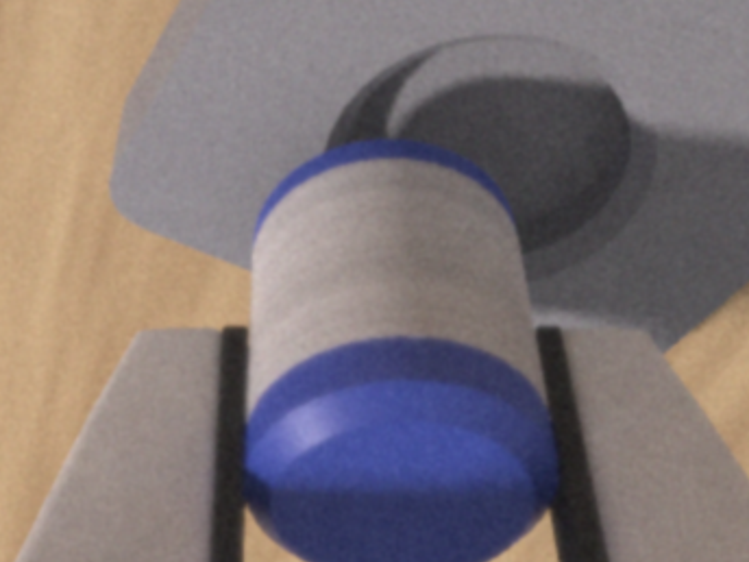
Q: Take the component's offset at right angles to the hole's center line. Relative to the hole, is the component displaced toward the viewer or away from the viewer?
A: Away from the viewer

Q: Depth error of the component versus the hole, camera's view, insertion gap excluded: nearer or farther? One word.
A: farther

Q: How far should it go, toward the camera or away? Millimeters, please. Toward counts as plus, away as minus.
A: +2.6 mm

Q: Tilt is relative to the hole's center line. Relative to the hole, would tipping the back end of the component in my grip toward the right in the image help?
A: No

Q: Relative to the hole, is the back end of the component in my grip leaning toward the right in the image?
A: Yes

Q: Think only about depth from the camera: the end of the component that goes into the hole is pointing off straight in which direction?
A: Away from the camera

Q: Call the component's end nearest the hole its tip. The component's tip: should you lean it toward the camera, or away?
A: toward

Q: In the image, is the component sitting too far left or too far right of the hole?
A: Left

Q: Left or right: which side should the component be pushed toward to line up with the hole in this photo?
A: right

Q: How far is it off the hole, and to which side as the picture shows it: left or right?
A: 9.9 mm to the left
